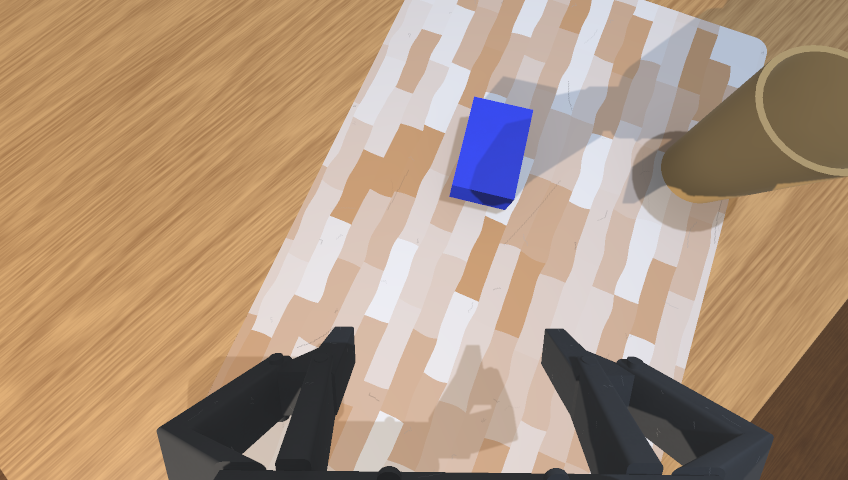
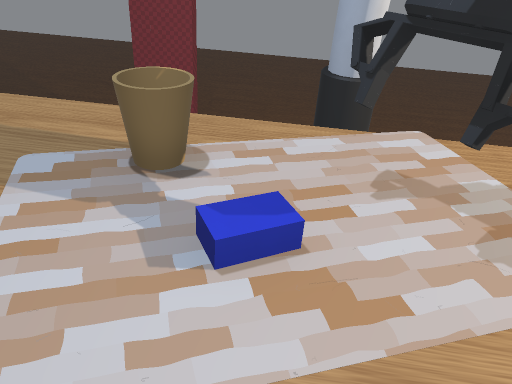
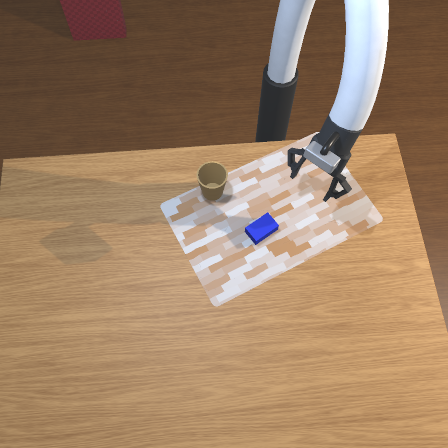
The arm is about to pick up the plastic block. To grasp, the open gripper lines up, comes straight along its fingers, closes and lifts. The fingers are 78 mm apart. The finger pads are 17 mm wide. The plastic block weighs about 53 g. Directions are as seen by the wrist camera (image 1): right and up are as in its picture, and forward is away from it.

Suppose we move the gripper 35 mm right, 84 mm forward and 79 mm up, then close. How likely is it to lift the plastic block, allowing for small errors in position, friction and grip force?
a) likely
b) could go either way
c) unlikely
a

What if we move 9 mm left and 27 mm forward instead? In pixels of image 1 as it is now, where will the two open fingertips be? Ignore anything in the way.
[347, 327] and [503, 328]

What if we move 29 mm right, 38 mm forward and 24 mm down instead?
[424, 366] and [571, 367]

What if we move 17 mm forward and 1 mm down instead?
[362, 336] and [529, 337]
